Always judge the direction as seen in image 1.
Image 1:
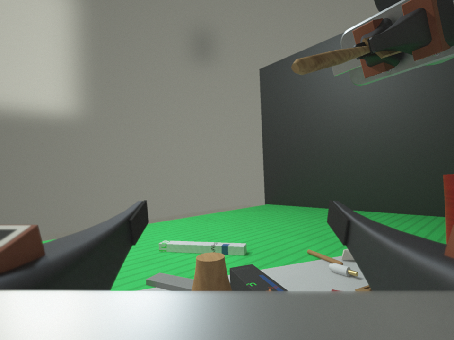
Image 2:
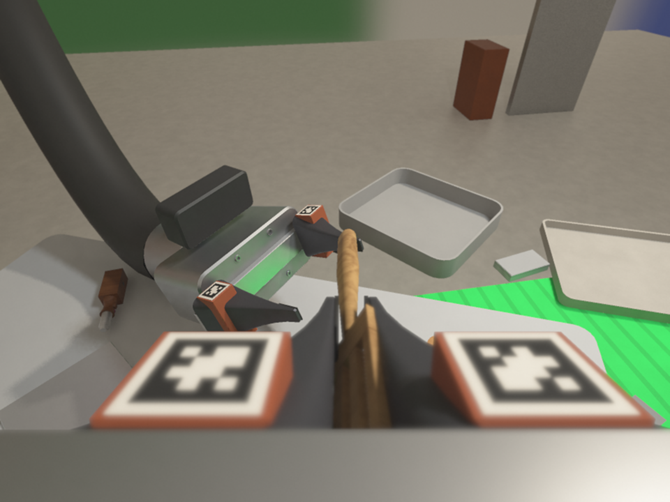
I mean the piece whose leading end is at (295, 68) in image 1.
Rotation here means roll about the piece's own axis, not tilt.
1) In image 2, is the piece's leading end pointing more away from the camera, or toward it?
away
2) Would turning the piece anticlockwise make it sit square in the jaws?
no
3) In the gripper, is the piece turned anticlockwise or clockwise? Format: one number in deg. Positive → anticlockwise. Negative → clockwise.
30
